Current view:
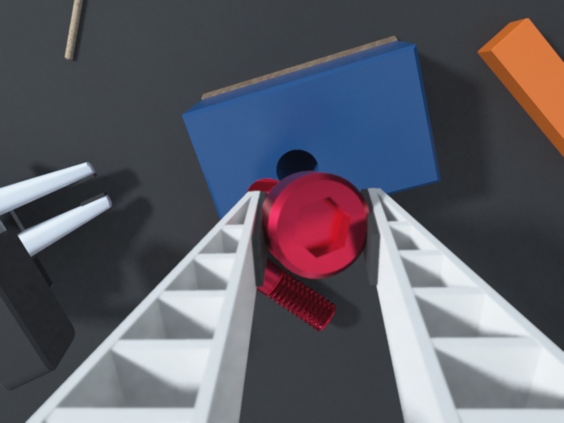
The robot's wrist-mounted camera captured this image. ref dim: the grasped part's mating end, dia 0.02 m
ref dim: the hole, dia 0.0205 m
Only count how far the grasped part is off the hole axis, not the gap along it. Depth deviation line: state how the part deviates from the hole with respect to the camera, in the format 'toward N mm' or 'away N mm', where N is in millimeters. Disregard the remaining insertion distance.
away 10.9 mm
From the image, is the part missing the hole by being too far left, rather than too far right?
Yes
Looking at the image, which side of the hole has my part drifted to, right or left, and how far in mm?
Left, 12.5 mm
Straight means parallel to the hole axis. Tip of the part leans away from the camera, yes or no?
Yes
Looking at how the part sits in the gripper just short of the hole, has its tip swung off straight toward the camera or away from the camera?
Its tip has swung 17° away from the camera.
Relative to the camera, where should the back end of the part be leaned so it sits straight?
Away from the camera
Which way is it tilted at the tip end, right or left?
left
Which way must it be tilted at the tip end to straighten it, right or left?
right
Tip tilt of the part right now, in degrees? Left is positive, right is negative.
+14°
